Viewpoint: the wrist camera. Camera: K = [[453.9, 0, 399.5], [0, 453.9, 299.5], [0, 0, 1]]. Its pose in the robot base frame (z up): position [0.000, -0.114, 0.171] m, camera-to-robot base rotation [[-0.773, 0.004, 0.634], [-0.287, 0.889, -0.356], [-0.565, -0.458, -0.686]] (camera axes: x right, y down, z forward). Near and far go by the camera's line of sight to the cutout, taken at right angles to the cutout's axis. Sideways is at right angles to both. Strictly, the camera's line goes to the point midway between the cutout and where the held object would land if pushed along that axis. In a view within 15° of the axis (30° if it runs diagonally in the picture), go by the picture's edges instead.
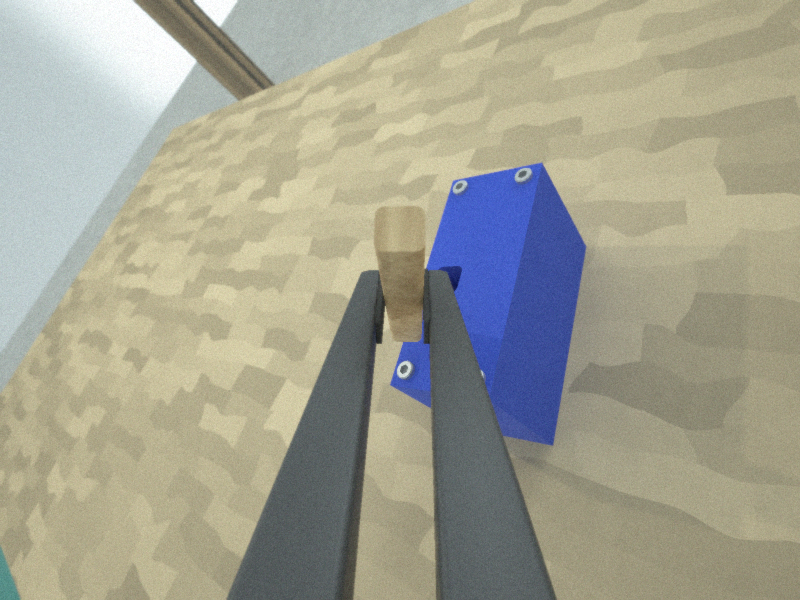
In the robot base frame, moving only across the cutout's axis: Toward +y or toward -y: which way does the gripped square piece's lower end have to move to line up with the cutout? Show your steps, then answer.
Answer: Move toward the bottom of the picture ≈ -21.3 mm, along [0.53, 0.85, 0.00]
Move further from the camera ≈ 7.8 mm, along [0.85, -0.53, 0.00]
y: -21.3 × 0.85 + 7.8 × -0.53 = -22.2 mm
Final answer: -y

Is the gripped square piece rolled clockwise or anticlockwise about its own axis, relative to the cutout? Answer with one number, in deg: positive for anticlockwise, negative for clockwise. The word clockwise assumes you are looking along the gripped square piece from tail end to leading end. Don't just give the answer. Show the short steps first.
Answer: Across its leading end, its midline runs from [391, 327] to [421, 327]
Matched to the cutout, that would run from [392, 323] to [421, 331]
So it's rolled about 15° anticlockwise
Final answer: 15

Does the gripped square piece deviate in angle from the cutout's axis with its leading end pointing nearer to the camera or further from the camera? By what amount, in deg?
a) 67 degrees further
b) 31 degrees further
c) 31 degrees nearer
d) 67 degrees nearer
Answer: b

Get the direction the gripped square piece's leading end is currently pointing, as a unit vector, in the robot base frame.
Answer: [0.57, -0.04, -0.82]

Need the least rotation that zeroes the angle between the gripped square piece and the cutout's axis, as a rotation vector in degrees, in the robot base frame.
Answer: [2, 35, 0]

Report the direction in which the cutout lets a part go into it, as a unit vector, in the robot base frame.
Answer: [0.00, 0.00, -1.00]

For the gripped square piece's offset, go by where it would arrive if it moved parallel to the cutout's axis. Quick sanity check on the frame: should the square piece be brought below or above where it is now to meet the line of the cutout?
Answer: Above

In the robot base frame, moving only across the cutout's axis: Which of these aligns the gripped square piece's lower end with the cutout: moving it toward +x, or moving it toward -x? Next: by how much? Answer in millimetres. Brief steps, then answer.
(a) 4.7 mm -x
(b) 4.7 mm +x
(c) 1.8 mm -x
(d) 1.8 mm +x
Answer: Move toward the bottom of the picture ≈ -21.3 mm, along [0.53, 0.85, 0.00]
Move further from the camera ≈ 7.8 mm, along [0.85, -0.53, 0.00]
x: -21.3 × 0.53 + 7.8 × 0.85 = -4.7 mm
Final answer: a
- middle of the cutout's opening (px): [446, 279]
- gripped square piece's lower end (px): [406, 327]
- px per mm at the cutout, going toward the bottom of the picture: 2.8
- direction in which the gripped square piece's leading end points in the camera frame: [0.03, 0.35, 0.94]
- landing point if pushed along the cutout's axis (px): [418, 336]
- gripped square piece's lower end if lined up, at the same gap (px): [435, 268]
